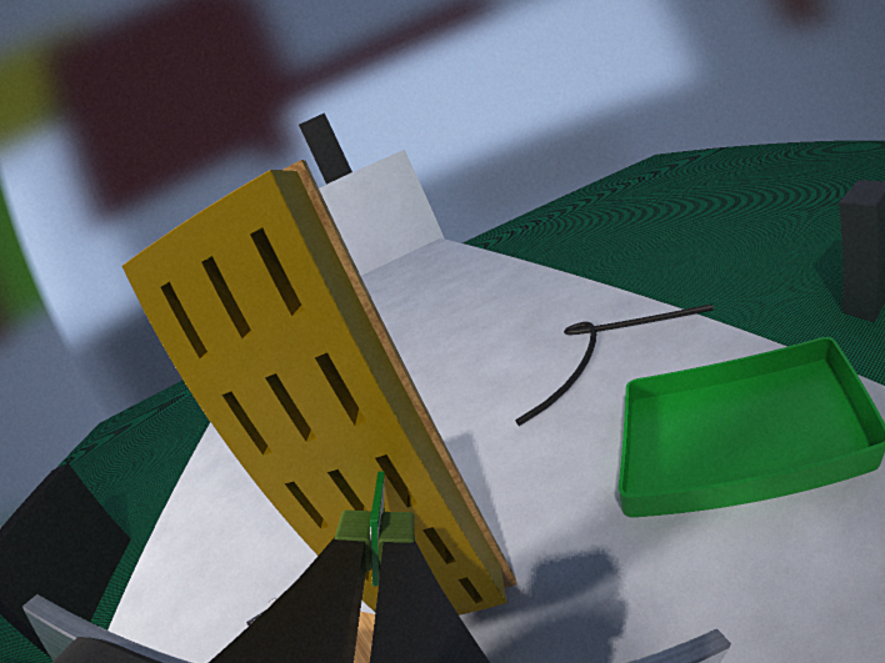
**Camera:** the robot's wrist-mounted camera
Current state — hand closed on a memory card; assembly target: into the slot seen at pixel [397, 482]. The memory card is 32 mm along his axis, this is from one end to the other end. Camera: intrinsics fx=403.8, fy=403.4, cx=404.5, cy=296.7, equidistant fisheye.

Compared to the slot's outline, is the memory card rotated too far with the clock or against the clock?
with
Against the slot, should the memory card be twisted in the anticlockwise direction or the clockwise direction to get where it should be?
anticlockwise
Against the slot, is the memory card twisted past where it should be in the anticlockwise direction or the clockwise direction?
clockwise
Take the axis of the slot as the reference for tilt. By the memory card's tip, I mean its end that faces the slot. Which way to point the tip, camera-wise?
Toward the camera.
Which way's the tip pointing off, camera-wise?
Away from the camera.
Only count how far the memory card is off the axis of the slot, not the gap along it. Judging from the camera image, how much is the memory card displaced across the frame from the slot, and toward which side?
4.9 mm toward the left
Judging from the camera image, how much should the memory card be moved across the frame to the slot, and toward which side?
4.9 mm toward the right
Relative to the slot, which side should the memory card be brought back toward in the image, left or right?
Right
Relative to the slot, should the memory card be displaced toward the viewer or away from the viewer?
Toward the viewer
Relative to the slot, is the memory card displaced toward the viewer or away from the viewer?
Away from the viewer
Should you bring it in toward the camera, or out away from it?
In toward the camera
